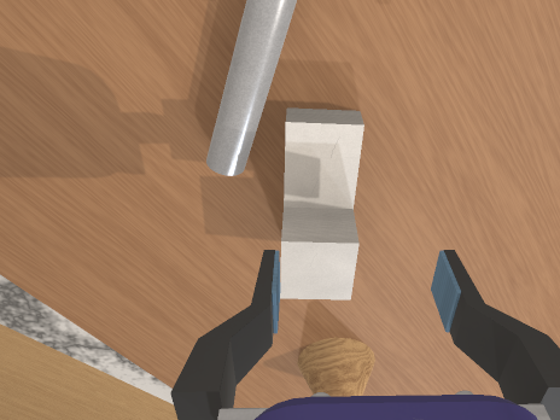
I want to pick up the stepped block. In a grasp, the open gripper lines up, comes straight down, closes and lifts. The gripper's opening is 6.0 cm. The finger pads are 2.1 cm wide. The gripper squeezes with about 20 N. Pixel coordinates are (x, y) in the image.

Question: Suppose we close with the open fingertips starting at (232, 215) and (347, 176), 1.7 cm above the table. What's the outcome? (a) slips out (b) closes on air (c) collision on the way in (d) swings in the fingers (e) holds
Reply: a
